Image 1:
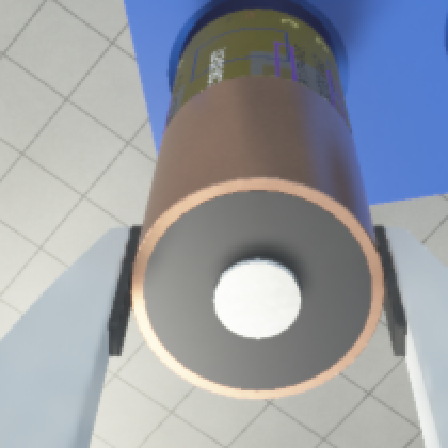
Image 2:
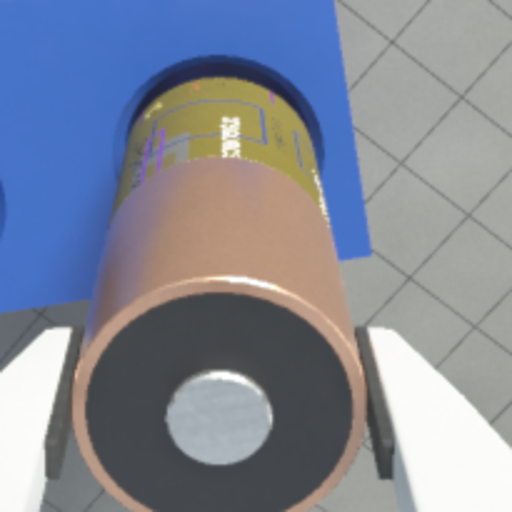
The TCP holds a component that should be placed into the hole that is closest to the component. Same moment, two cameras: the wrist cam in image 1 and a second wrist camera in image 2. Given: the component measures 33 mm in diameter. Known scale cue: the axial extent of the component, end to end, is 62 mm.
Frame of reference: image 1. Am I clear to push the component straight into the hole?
Yes. It's lined up and straight, so slide it straight in.
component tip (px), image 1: (257, 85)
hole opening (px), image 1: (258, 74)
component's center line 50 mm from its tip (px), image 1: (257, 240)
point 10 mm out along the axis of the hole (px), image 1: (258, 96)
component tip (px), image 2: (219, 167)
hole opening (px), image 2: (218, 155)
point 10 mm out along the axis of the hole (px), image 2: (218, 181)
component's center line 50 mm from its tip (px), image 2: (219, 350)
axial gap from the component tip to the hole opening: 4.9 mm
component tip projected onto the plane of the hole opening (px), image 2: (219, 155)
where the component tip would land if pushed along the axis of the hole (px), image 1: (257, 75)
